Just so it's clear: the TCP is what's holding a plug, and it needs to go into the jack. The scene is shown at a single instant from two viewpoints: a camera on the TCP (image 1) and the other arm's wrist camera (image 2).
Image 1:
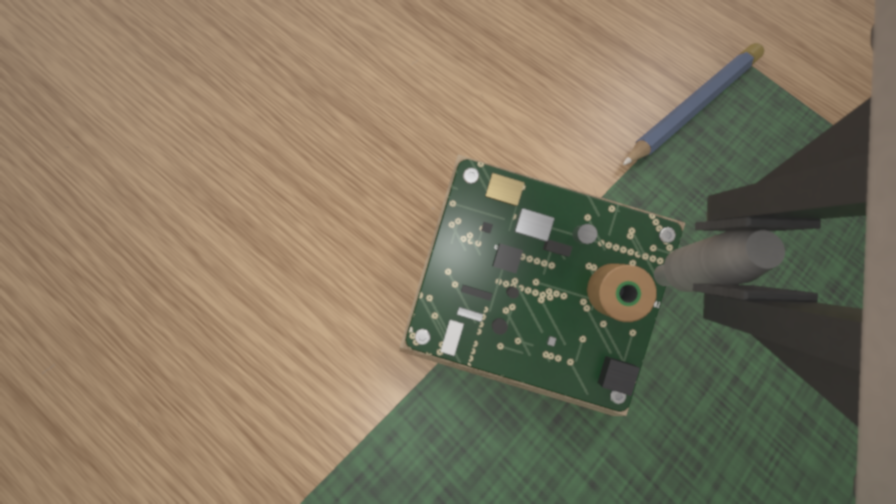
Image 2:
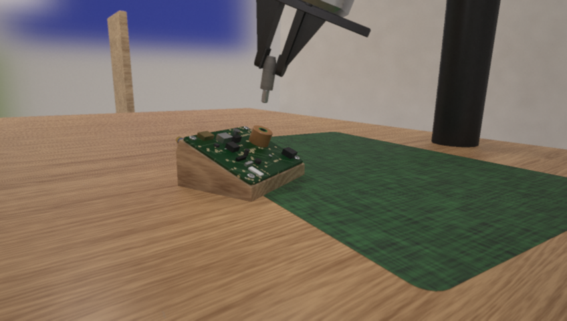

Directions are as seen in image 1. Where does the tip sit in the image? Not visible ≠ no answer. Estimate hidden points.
[663, 275]
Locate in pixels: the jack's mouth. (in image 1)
[628, 293]
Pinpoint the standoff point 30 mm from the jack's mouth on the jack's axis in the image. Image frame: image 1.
[680, 306]
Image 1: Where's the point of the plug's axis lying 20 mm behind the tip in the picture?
[709, 263]
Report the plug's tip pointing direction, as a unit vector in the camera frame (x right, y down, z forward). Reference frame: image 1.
[0.00, 0.18, 0.98]
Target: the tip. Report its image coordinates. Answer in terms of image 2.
[264, 102]
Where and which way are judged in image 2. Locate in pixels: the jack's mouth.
[263, 129]
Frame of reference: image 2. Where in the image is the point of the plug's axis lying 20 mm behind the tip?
[268, 77]
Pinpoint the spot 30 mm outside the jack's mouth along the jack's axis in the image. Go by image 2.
[275, 96]
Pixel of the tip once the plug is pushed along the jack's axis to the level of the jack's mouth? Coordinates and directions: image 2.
[255, 126]
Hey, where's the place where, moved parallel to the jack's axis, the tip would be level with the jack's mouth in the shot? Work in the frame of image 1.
[627, 271]
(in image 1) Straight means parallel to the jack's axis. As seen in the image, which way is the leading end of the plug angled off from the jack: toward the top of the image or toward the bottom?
bottom
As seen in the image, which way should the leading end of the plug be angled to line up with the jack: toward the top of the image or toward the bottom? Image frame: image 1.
top
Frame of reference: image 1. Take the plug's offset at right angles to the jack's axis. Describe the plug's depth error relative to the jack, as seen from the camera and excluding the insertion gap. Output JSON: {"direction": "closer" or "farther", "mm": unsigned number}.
{"direction": "closer", "mm": 1.5}
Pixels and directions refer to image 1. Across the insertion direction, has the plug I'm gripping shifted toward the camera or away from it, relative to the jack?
It has shifted toward the camera.
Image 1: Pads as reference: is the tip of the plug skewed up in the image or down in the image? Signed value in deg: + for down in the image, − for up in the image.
11
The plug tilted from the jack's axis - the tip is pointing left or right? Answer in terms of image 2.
right
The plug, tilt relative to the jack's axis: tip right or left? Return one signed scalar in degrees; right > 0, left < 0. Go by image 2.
10
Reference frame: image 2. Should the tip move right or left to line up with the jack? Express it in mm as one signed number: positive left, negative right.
-6.7
